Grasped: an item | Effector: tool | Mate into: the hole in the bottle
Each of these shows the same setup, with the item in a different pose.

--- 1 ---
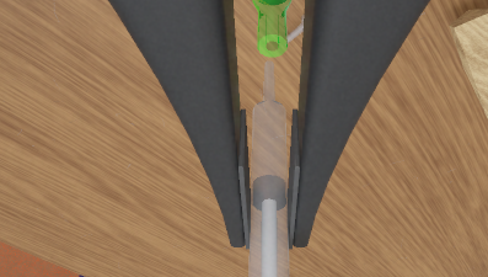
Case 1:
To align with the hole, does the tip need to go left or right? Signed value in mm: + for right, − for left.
1.1
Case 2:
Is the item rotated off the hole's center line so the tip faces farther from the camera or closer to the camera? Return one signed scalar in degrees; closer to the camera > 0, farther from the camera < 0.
0
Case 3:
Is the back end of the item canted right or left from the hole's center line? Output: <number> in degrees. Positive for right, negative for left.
0
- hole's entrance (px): (272,46)

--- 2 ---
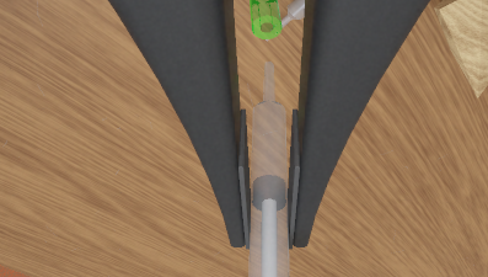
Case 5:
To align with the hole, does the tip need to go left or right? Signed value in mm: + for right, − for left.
0.8
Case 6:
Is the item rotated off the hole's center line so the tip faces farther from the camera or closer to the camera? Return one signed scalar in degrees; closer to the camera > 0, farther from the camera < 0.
1
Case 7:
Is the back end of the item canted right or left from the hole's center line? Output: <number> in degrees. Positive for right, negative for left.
-4
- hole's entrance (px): (266,27)

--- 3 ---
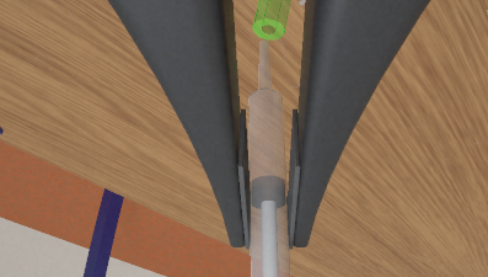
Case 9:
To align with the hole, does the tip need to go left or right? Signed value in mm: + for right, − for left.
0.5
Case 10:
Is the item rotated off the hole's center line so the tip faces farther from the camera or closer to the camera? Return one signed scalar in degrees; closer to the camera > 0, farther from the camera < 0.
-3
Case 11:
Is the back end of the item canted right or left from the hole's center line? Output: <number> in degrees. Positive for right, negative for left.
10
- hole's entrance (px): (268,29)

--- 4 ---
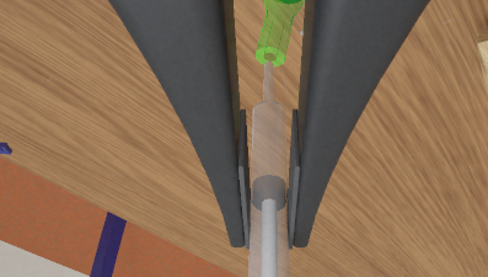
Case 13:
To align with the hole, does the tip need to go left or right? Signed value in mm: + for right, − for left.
-0.3
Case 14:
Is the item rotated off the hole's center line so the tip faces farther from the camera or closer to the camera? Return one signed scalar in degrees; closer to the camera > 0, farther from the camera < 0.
-9
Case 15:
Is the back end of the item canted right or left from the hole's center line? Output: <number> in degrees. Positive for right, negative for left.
8
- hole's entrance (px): (270,57)

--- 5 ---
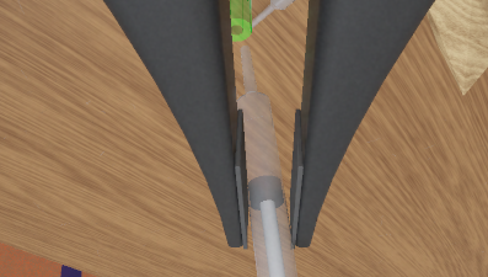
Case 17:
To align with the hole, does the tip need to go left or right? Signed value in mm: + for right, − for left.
-2.7
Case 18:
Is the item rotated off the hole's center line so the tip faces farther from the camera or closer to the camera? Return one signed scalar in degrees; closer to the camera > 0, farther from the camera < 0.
5
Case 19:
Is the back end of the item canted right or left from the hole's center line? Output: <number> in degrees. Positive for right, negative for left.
5
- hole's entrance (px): (236,30)

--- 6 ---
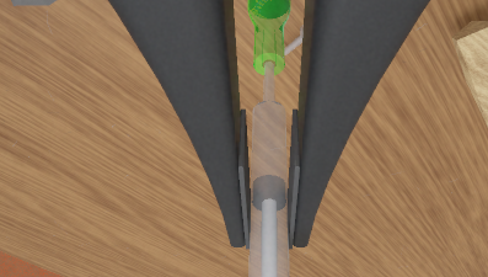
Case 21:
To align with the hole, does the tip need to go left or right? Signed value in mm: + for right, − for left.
0.0
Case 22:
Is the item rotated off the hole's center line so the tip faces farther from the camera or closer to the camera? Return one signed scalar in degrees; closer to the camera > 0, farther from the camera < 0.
0
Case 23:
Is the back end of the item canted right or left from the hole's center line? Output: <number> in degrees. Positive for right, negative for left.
0
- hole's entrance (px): (269,64)

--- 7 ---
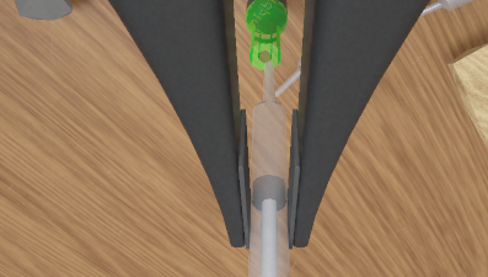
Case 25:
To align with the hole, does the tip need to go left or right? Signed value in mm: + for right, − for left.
-1.4
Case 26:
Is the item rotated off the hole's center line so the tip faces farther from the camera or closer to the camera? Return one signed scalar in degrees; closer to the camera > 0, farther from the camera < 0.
14
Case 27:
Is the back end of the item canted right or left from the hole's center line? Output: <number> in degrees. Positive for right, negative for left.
1
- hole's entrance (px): (265,56)

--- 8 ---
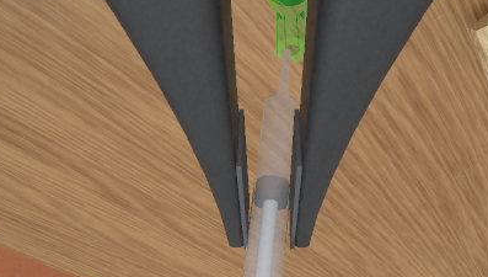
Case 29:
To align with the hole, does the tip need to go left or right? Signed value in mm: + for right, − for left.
1.7
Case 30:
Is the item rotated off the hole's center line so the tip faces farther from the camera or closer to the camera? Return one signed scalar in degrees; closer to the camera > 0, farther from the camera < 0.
6
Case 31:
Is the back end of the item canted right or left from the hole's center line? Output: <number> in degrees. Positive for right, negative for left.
-6
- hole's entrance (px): (292,50)
